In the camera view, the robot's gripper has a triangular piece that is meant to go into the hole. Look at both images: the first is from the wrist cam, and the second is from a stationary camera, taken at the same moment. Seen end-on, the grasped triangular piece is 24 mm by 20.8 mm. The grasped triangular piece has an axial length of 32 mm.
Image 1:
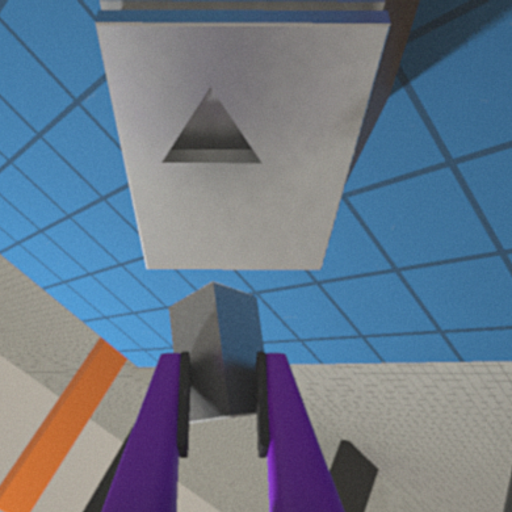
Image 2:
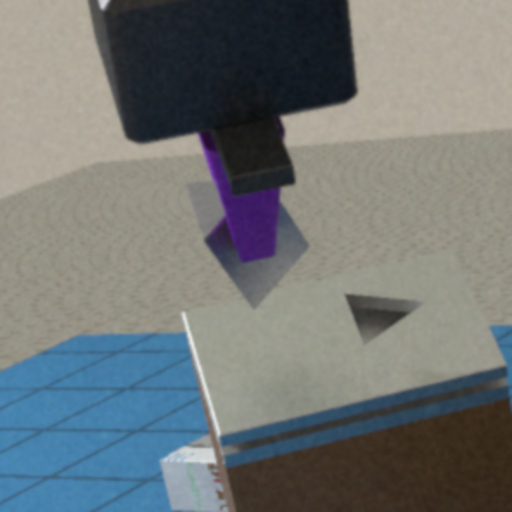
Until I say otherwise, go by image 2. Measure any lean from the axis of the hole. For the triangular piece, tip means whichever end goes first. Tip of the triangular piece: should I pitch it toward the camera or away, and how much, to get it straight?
Toward, 10°
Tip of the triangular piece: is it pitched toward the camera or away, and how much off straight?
Away, 10°
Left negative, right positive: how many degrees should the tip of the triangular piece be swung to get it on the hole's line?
-17°
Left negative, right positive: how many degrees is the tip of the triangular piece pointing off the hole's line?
17°
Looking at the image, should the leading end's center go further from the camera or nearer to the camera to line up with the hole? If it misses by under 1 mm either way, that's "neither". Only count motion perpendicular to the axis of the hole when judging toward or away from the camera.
Further
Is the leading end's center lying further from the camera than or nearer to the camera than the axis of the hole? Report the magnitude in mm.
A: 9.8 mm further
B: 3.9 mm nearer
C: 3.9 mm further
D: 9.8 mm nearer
B
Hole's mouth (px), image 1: [211, 140]
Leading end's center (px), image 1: [212, 294]
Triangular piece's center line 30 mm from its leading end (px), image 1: [227, 411]
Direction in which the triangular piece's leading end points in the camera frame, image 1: [-0.13, -0.97, 0.20]
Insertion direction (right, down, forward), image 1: [0.00, -0.87, 0.50]
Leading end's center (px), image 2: [266, 270]
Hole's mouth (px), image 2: [378, 313]
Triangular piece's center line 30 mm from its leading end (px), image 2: [219, 202]
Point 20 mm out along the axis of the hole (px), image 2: [370, 257]
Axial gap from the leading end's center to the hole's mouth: 24.0 mm
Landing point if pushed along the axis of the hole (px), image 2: [278, 337]
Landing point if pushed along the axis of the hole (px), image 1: [213, 221]
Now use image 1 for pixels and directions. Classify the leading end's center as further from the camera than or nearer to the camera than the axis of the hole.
Further
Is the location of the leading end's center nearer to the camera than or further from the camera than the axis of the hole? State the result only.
Further
